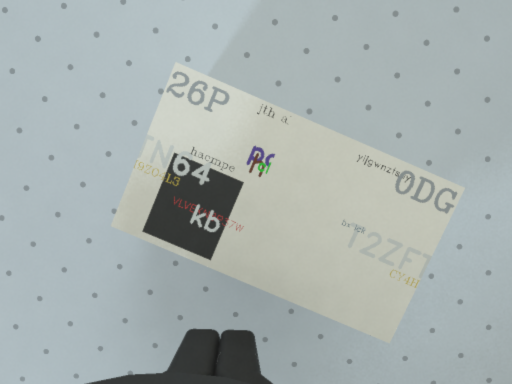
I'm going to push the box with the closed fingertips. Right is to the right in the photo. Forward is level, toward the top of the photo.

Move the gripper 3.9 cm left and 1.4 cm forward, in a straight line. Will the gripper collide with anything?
No
